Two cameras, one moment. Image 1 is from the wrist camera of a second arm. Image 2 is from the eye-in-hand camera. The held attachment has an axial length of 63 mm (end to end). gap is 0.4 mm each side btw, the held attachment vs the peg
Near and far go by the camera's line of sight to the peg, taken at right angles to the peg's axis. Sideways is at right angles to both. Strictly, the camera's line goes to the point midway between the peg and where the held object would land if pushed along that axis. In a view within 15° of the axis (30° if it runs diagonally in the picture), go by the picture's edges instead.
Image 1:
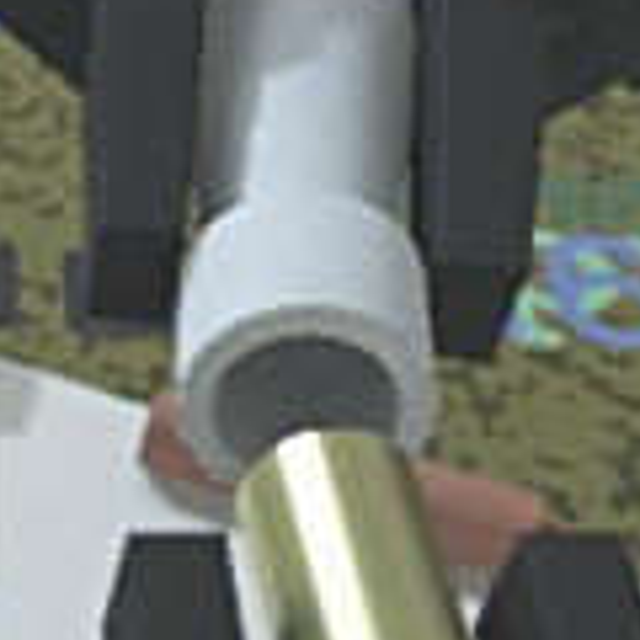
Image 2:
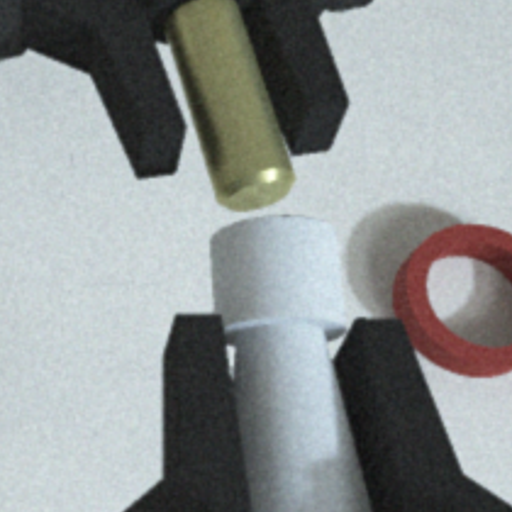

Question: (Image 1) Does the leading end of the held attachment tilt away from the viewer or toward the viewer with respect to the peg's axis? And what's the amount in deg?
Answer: Toward, 8 degrees

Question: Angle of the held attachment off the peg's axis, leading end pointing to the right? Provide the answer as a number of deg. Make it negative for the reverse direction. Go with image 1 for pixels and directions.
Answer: -8

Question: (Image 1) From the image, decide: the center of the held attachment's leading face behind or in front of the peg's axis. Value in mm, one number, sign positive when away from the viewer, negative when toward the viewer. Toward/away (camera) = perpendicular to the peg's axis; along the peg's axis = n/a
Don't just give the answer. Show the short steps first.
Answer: Image 1: leading end at (305, 409), peg at (322, 481)
Image 2: leading end at (271, 236), peg at (258, 196)
Let g be the gap along the axis, d the offset away from image 1's camera, and s the offset to the right in image 1
s ≈ 0.2 mm
In image 1 it looks 4.8 mm out along the axis: 0.73 g - 0.68 d = 4.8
In image 2 it looks 5.6 mm out along the axis: 0.92 g + 0.28 d - 0.27 s = 5.6
Solving: g = 6.3 mm, d = -0.3 mm
Answer: -0.3
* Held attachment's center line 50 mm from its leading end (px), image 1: (290, 32)
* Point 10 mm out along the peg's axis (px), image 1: (291, 373)
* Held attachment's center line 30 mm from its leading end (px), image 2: (290, 465)
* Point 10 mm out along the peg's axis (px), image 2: (279, 263)
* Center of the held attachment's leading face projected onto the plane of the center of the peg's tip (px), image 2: (258, 195)
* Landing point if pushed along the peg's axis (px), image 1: (325, 477)
